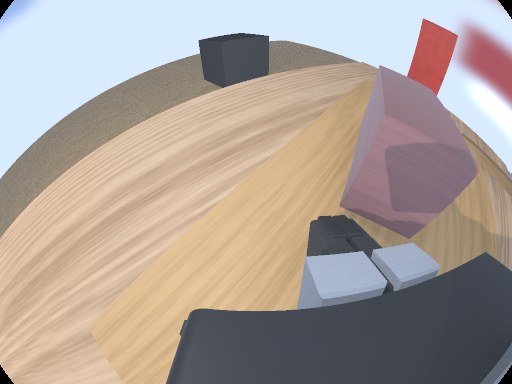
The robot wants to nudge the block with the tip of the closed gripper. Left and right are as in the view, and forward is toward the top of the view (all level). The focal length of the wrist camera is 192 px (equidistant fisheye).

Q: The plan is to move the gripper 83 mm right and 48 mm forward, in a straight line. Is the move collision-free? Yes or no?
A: No
